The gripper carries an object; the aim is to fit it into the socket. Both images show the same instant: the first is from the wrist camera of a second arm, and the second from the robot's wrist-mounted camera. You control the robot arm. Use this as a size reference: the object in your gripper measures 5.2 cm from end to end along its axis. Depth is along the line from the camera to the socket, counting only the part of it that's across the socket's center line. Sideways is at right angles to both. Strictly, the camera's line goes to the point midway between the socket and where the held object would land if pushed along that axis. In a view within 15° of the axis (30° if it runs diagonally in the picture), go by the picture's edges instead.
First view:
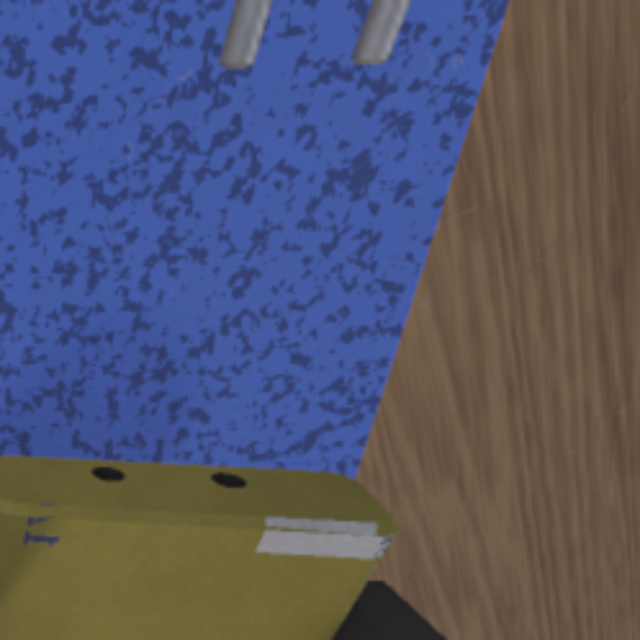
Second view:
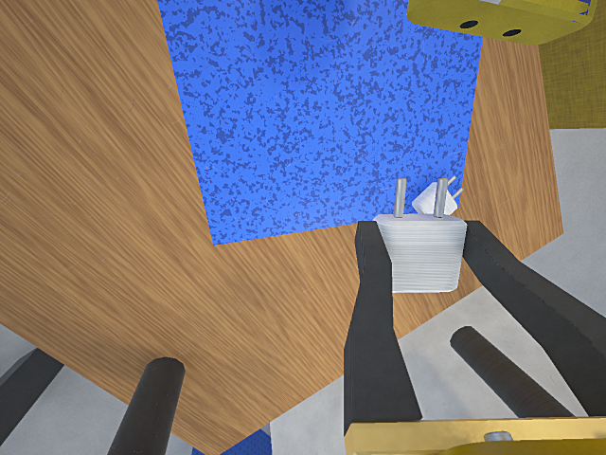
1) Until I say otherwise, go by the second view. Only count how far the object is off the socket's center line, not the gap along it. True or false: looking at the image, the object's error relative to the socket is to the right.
False
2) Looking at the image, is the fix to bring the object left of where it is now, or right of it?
The fix is to bring it right.
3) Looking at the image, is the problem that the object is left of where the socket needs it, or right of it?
It's left of it.
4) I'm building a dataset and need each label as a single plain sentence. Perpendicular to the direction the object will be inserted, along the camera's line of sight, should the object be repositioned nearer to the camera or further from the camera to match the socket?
It should be repositioned nearer to the camera.
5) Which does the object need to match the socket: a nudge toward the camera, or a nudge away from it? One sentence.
It needs a nudge toward the camera.
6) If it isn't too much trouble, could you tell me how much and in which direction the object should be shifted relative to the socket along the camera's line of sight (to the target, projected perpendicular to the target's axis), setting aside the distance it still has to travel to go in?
8.5 mm toward the camera
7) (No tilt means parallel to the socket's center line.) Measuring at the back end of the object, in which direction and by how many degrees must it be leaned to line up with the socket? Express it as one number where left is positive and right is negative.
+2°
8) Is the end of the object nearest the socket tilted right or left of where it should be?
left
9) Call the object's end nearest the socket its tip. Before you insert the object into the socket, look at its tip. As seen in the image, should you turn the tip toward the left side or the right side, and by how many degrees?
The right side, 2 degrees
